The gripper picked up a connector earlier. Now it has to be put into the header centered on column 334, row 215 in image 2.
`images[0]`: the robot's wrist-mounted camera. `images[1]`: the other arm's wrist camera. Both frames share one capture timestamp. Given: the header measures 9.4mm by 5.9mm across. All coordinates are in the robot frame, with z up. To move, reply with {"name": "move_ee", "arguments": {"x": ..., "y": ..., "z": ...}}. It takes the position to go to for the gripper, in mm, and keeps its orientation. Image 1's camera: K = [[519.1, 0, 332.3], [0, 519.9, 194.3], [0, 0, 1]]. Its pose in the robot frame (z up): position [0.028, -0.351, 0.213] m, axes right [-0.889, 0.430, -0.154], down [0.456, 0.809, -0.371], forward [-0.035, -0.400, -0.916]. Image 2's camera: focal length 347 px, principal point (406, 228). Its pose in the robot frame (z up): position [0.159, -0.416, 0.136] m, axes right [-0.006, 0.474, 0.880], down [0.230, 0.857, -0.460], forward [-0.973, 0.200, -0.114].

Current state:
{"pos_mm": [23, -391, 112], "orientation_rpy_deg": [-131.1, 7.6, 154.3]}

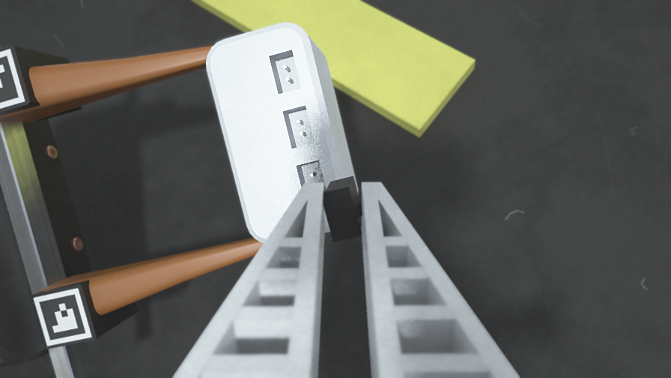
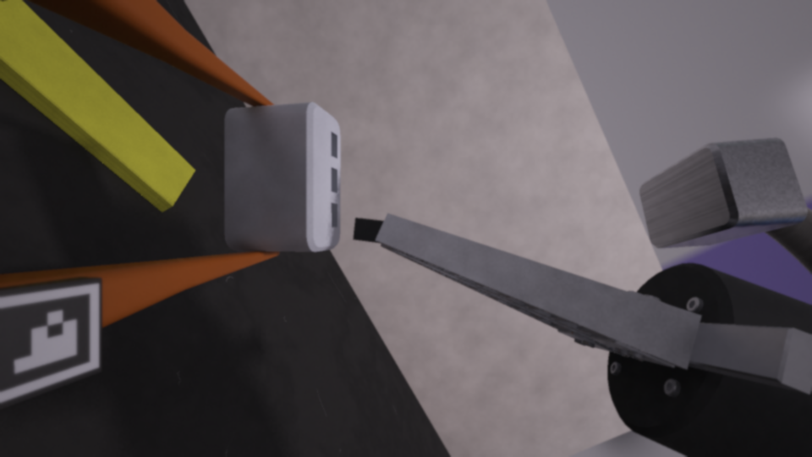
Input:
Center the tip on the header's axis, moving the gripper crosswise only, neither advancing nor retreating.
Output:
{"name": "move_ee", "arguments": {"x": 30, "y": -398, "z": 114}}
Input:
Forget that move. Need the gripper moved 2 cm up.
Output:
{"name": "move_ee", "arguments": {"x": 23, "y": -391, "z": 132}}
